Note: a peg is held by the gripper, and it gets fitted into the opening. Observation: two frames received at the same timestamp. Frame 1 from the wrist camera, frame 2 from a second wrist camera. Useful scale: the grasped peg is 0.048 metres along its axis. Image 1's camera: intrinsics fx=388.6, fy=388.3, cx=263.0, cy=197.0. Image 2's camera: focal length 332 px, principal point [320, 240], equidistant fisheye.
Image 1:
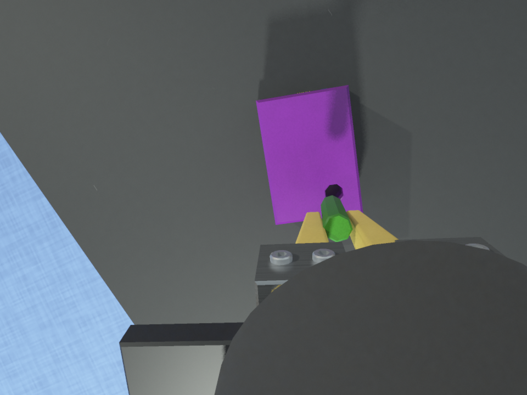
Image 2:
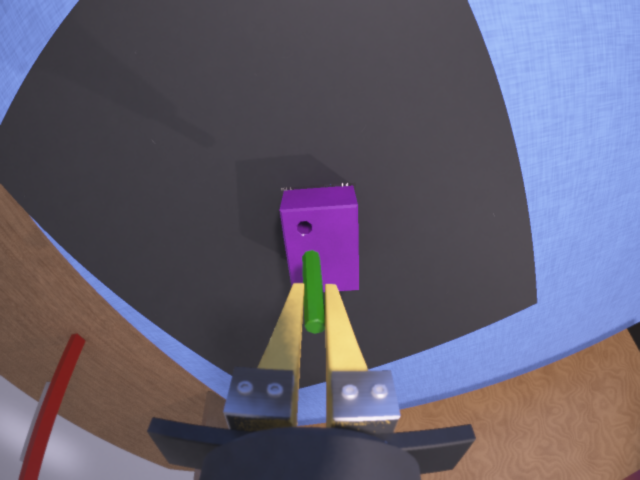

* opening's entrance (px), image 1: [334, 193]
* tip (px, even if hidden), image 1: [331, 205]
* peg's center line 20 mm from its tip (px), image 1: [333, 213]
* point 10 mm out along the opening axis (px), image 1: [336, 196]
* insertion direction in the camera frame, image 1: [0.07, -0.20, 0.98]
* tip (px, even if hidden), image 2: [311, 256]
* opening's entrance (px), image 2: [304, 228]
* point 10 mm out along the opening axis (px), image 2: [303, 236]
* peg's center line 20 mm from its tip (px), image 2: [312, 282]
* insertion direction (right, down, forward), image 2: [-0.01, -0.52, 0.85]
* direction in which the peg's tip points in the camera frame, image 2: [-0.06, -0.58, 0.81]
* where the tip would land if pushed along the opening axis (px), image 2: [311, 228]
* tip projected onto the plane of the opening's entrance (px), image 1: [325, 193]
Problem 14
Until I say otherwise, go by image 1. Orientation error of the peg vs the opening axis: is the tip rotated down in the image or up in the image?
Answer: down
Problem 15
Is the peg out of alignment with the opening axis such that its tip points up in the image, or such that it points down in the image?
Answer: down
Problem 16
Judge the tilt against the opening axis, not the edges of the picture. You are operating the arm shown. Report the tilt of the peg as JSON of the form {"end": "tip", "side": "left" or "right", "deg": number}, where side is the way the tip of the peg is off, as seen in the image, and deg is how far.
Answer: {"end": "tip", "side": "right", "deg": 4}
